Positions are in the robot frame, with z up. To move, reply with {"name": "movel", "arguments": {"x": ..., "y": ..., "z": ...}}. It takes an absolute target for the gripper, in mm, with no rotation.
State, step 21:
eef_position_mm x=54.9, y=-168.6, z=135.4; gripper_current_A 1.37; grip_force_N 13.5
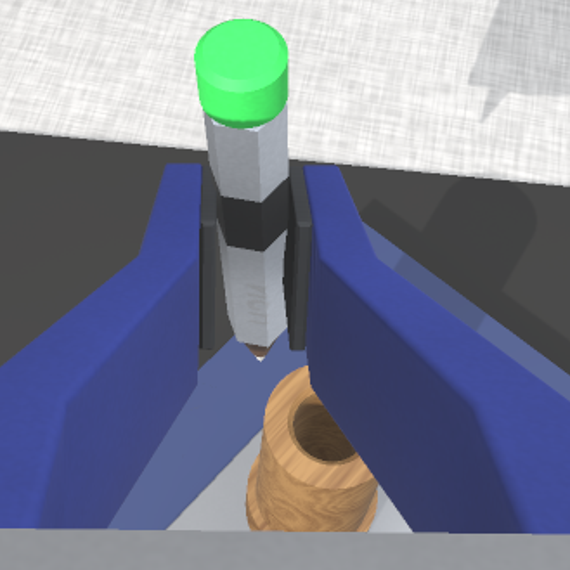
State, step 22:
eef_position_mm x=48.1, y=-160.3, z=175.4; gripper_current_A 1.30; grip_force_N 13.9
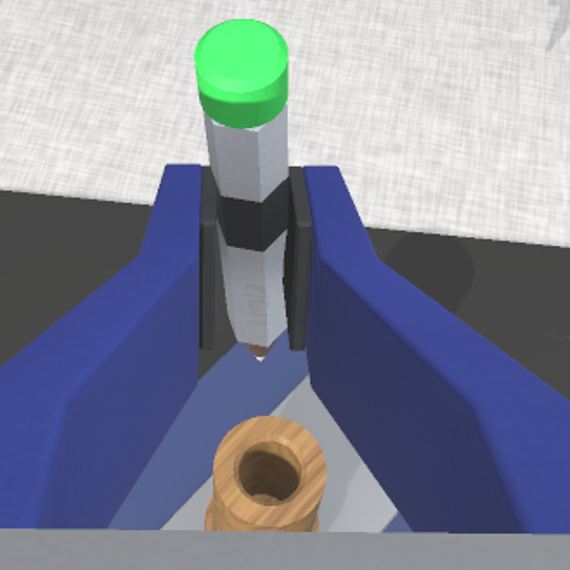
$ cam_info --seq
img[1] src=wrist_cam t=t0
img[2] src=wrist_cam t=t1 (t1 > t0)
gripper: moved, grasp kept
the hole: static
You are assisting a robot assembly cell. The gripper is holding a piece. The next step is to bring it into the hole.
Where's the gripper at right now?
x=48.1, y=-160.3, z=175.4

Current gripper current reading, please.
1.30 A

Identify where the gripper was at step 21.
x=54.9, y=-168.6, z=135.4

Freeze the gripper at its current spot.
{"name": "movel", "arguments": {"x": 48.1, "y": -160.3, "z": 175.4}}
